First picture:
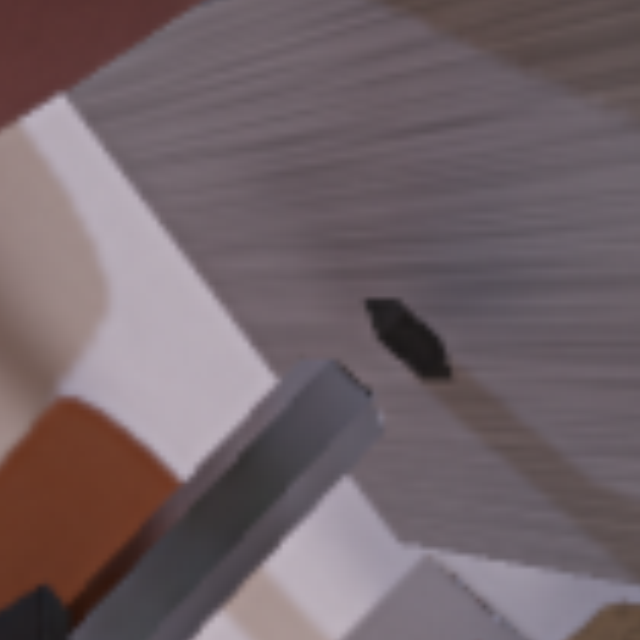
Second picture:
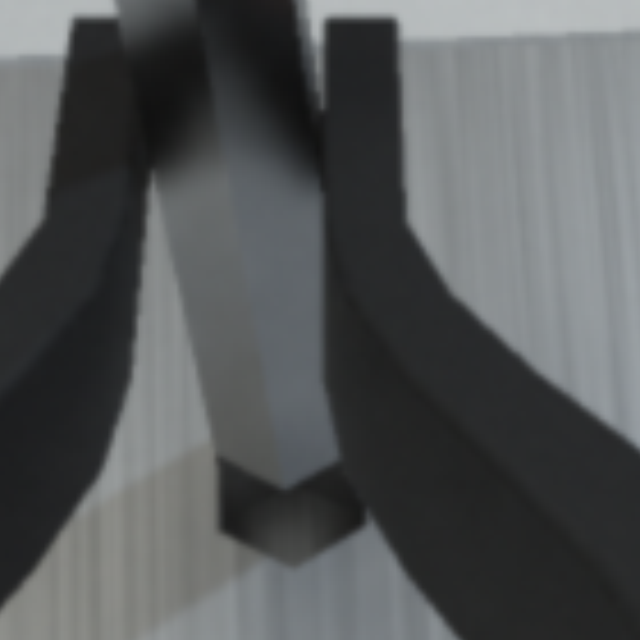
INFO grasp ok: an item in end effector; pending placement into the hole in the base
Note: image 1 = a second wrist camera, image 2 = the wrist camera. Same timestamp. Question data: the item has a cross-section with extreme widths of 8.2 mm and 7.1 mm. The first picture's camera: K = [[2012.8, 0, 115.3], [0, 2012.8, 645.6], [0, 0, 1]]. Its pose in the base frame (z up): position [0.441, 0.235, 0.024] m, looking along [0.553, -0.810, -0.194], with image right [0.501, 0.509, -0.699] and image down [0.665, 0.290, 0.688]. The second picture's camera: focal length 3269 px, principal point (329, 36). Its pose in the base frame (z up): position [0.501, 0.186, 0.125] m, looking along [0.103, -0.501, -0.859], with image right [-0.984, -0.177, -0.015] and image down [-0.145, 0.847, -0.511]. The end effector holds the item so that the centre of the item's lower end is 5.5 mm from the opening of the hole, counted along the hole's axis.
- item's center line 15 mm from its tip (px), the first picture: (209, 536)
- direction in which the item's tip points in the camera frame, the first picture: [0.67, -0.72, 0.17]
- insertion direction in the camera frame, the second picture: [0.02, 0.51, 0.86]
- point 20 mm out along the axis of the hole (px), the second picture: (280, 322)

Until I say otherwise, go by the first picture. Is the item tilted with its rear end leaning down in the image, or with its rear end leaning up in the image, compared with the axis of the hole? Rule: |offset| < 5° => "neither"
neither

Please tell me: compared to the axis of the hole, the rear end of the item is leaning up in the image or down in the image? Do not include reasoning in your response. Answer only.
down
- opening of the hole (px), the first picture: (408, 339)

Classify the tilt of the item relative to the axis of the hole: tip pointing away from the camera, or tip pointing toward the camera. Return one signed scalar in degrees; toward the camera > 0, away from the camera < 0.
1.1
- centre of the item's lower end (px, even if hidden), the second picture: (285, 418)
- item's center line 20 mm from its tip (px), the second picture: (254, 240)
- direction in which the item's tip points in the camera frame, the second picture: [0.06, 0.51, 0.86]
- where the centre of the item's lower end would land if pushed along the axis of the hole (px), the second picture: (288, 461)
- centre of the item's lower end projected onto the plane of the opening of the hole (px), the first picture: (398, 340)
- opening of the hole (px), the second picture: (291, 488)
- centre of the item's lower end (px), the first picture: (347, 390)

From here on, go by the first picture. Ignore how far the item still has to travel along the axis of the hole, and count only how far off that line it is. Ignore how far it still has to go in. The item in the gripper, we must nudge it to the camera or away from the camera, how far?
To the camera, 1.4 mm.
